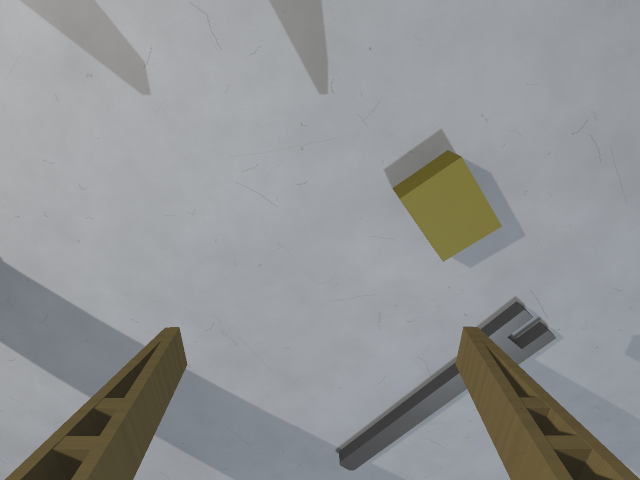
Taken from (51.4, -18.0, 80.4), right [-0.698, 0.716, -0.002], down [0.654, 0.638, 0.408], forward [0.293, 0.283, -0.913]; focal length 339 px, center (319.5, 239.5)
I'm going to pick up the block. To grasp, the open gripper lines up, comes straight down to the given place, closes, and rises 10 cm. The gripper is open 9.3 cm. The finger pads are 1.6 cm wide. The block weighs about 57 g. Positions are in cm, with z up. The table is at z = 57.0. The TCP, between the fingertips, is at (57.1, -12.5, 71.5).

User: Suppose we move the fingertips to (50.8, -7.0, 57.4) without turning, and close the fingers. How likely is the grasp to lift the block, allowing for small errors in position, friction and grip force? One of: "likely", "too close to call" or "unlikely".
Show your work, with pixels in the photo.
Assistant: Open fingertips: (372, 201) and (504, 201)
Their height above the table: 0.4 cm
Way in: clear.
The fingers overlap it by 2.1 cm from their tips.
Width at the pads: 5.3 cm
Once gripped, the pads press on it about 15° from head-on.
Weight: about 57 g
Center of mass: (445, 206), 0.2 cm horizontally from the middle of where it's gripped
The pads can hold that.
Answer: likely
